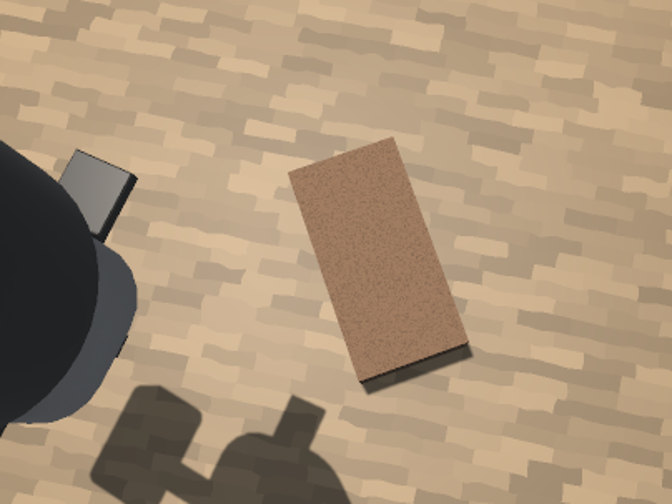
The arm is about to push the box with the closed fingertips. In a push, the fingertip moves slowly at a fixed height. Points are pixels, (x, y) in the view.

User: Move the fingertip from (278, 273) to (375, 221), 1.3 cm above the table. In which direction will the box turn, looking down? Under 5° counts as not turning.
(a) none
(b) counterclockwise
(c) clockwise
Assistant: c
